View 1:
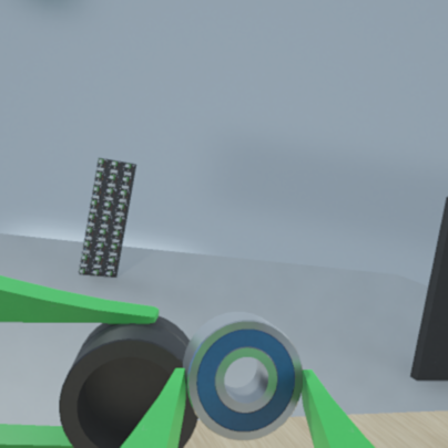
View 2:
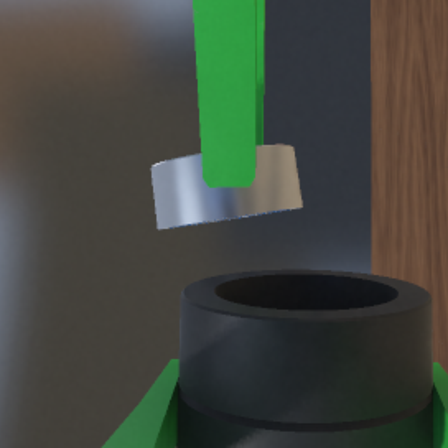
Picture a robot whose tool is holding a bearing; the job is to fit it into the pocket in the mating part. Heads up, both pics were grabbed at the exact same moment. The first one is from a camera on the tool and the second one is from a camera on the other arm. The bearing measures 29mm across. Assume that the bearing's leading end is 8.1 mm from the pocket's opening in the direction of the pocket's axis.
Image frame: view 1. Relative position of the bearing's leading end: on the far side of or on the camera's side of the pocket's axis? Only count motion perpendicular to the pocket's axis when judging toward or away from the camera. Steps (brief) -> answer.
View 1: leading end at [236, 366], pocket at [129, 407]
View 2: leading end at [231, 218], pocket at [306, 290]
Let g be the gap along the axis, d the offset away from view 1's camera, and s the offset to the right in view 1
s ≈ 29.1 mm
In view 1 it looks -14.3 mm out along the axis: 0.48 g + 0.86 d - 0.17 s = -14.3
In view 2 it looks 13.5 mm out along the axis: 0.98 g + 0.19 s = 13.5
Solving: g = 8.1 mm, d = -15.4 mm
Final answer: camera's side
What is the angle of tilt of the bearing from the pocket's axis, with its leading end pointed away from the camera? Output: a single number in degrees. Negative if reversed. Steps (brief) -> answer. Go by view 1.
Leading end at [236, 366]
10 mm back along its center line: [244, 377]
If it were straight, that would be at [240, 384]
The difference has a component of 6.4 px towards the camera
At about 3.87 px/mm, that's 6.4 / 3.87 = 1.7 mm
Its tail end leans asin(1.7 / 10) = 10° that way, so its leading end points away from the camera
Final answer: 10
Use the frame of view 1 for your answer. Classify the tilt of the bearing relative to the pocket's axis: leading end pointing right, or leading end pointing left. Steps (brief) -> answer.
Leading end at [236, 366]
10 mm back along its center line: [244, 377]
If it were straight, that would be at [240, 384]
The difference has a component of 3.8 px right
At about 4.0 px/mm, that's 3.8 / 4.0 = 1.0 mm
Its tail end leans asin(1.0 / 10) = 6° that way, so its leading end points left
Final answer: left
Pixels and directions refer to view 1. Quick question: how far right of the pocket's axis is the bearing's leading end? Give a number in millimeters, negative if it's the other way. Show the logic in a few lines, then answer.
Leading end at [236, 366], pocket at [129, 407]
Gap along the axis ≈ 8.1 mm
Pushed straight in, it lands at [234, 354]
Its miss has a component of 103.2 px right
Scale that way ≈ 3.54 px/mm
Offset = 103.2 / 3.54 = 29.2 mm
Final answer: 29.2
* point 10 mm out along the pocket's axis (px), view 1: [125, 426]
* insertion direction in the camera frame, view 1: [-0.06, -0.09, 0.99]
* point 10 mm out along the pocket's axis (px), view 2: [306, 226]
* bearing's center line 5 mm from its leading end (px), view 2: [227, 193]
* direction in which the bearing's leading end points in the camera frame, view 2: [0.15, 0.97, -0.20]
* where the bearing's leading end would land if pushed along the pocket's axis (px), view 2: [230, 259]
